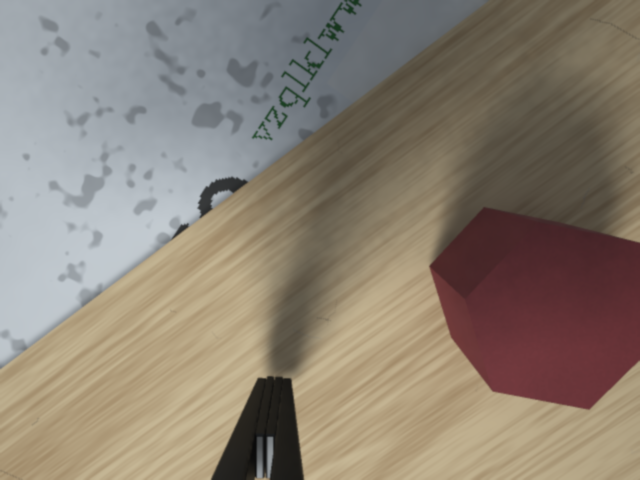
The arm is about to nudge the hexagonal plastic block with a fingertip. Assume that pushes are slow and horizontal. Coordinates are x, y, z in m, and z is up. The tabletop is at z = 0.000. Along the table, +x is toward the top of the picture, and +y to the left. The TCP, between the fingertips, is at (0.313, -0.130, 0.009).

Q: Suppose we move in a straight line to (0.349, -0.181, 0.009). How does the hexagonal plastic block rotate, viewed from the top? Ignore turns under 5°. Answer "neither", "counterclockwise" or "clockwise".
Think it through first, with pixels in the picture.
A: The push goes from (274, 394) to (456, 269).
In the picture, it goes mostly right.
The center of mass is at (530, 297). Projected to the push's height, it's at (517, 288).
The push's line passes above the center of mass.
Pushing right, above the center of mass, turns it clockwise.
Answer: clockwise

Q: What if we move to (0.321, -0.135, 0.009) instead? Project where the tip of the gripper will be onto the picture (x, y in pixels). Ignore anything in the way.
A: (291, 367)

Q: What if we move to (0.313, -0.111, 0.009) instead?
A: (205, 394)
